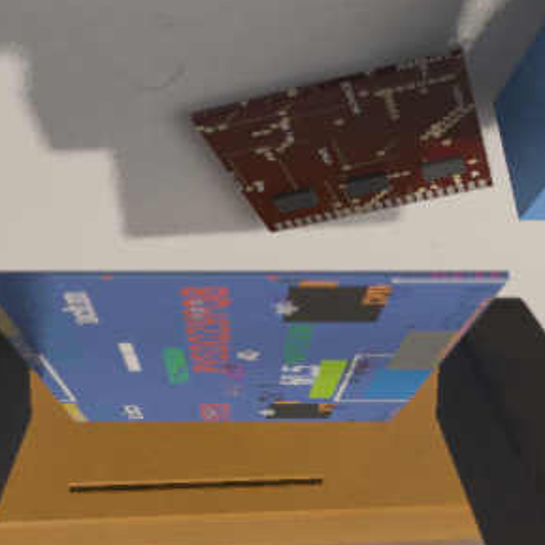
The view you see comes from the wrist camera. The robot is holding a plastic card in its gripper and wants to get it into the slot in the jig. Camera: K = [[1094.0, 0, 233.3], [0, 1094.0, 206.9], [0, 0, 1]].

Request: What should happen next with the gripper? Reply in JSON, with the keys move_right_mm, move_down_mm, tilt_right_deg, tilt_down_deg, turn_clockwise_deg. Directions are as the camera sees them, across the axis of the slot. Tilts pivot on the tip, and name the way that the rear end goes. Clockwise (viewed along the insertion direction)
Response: {"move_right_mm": 2.5, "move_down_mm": -0.9, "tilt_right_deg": 11, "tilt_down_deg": -8, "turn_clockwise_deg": -4}
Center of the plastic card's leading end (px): (233, 419)
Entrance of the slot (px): (199, 484)
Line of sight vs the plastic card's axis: 9°
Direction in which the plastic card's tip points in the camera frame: [0.00, 0.35, 0.94]
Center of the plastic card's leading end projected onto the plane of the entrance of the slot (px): (187, 487)
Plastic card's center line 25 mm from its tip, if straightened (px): (265, 370)
